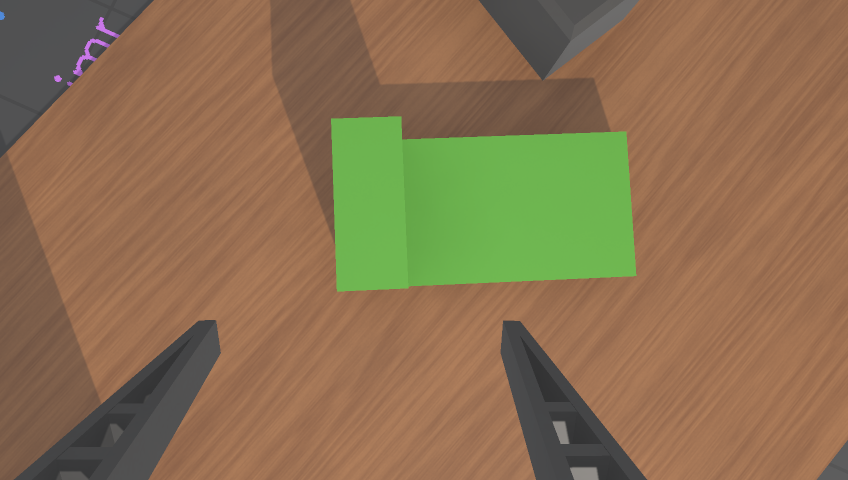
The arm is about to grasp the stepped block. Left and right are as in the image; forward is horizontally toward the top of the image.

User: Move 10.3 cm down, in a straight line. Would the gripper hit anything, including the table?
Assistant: Yes.
